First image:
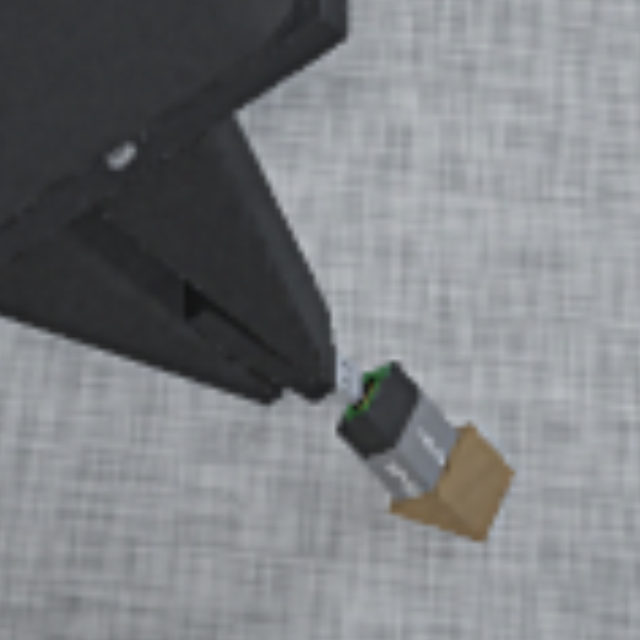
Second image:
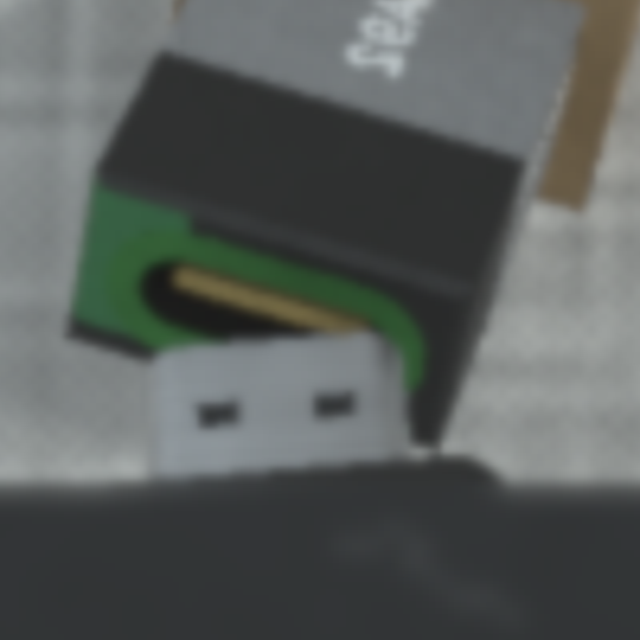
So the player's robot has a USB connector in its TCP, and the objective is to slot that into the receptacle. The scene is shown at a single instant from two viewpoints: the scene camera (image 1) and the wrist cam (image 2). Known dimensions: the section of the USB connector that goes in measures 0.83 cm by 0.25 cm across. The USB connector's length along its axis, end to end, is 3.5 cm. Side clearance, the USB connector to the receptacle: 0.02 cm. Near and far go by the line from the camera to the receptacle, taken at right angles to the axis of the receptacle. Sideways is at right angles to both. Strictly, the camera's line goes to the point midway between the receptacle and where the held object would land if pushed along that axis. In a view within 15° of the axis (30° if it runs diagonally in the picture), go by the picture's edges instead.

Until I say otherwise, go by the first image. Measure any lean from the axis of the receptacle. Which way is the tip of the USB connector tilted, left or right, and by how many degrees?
Right, 14 degrees
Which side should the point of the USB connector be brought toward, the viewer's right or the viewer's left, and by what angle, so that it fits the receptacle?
The viewer's left, 14°
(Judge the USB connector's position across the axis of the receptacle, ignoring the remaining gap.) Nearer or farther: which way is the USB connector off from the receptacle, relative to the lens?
Nearer
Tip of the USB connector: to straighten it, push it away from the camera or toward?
Toward
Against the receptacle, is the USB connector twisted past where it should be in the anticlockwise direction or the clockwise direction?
anticlockwise
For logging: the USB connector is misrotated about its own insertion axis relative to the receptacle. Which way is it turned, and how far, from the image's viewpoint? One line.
counterclockwise 11 degrees
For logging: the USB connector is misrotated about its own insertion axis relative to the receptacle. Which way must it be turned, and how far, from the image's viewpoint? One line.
clockwise 11 degrees
